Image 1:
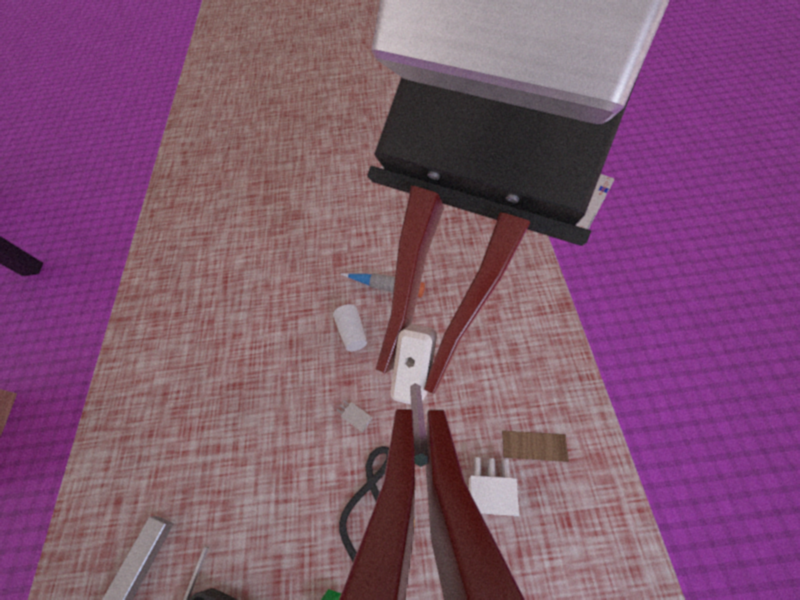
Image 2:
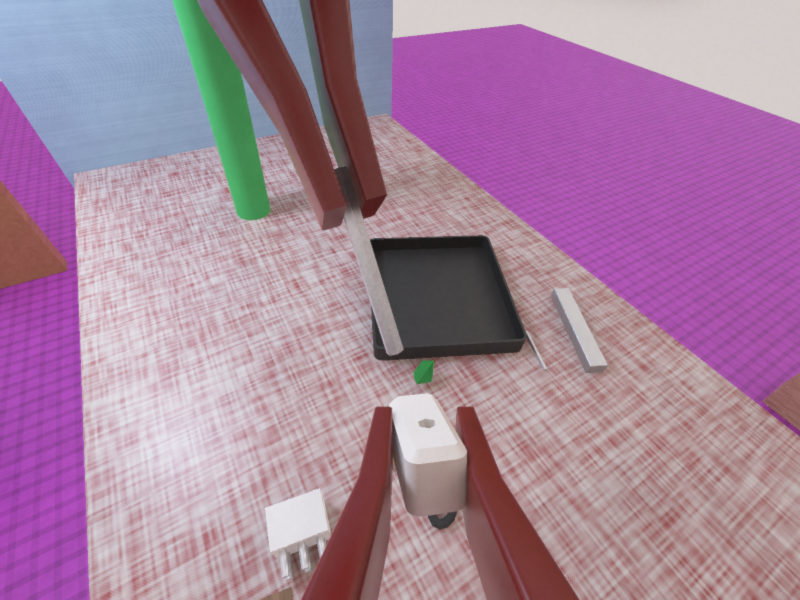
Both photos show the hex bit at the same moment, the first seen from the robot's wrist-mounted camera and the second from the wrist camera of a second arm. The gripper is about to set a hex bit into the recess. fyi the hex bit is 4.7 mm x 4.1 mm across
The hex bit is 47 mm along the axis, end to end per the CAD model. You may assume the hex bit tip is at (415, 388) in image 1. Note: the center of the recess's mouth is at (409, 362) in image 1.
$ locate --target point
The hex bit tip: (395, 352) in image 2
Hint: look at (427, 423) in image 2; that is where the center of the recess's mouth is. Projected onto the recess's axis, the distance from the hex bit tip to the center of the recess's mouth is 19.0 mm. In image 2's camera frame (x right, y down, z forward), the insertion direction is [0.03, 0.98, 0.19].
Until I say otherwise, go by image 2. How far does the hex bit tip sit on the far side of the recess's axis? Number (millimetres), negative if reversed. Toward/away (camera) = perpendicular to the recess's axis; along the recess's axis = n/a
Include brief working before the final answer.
Image 2: leading end at (395, 352), recess at (427, 423)
Image 1: leading end at (415, 388), recess at (409, 362)
Let g be the gap along the axis, d the offset away from image 2's camera, and s the offset to the right in image 2
s ≈ -7.8 mm
In image 2 it looks 17.5 mm out along the axis: 0.88 g + 0.48 d + 0.02 s = 17.5
In image 1 it looks 6.3 mm out along the axis: 0.36 g + 0.88 d + 0.31 s = 6.3
Solving: g = 18.9 mm, d = 2.2 mm
Answer: 2.2
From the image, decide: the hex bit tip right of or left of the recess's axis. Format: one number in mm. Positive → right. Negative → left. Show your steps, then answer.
Leading end at (395, 352), recess at (427, 423)
Gap along the axis ≈ 19.0 mm
Pushed straight in, it lands at (397, 420)
Its miss has a component of 29.4 px left
Scale that way ≈ 3.78 px/mm
Offset = 29.4 / 3.78 = 7.8 mm
Answer: -7.8
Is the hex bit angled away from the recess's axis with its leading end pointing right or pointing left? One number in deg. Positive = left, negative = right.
-15
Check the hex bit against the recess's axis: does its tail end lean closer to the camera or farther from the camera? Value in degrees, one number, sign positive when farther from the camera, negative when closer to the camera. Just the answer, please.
-2
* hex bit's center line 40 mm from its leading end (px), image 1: (419, 446)
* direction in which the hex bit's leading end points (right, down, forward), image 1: [0.00, -0.19, 0.98]
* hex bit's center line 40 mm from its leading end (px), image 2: (346, 198)
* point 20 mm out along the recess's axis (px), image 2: (425, 350)
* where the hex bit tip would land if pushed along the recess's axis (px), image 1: (424, 373)
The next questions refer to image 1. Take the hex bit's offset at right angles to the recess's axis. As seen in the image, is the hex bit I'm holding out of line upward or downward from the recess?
downward
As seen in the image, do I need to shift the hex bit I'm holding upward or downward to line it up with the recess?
upward
